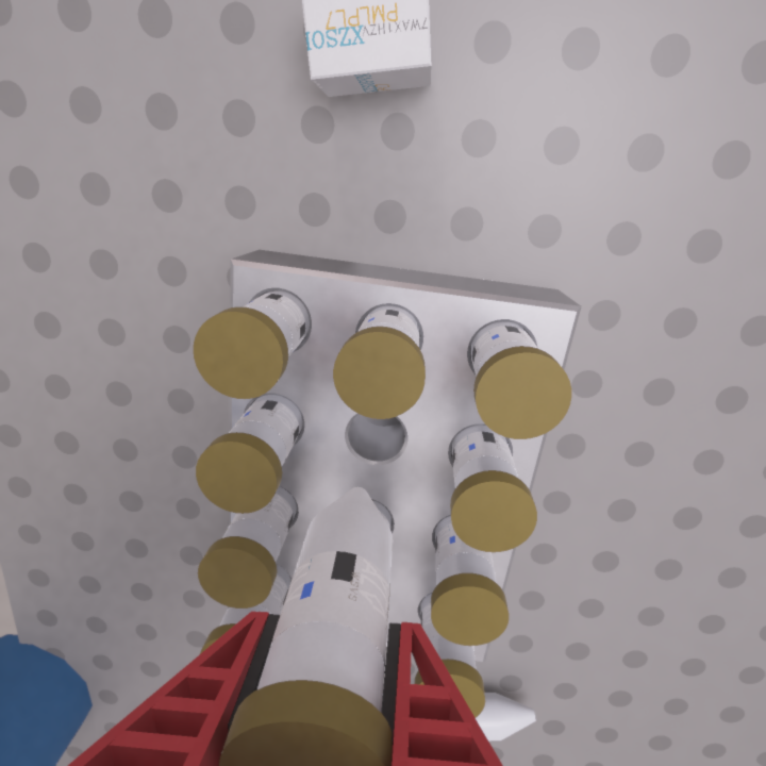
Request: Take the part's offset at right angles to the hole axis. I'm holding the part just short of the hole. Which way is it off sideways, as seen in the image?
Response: Left.

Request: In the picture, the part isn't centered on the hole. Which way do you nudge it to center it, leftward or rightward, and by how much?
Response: Rightward, 1.7 mm

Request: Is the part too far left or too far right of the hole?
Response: left

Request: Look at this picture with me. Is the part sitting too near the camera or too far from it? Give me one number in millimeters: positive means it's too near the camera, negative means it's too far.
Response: +6.8 mm
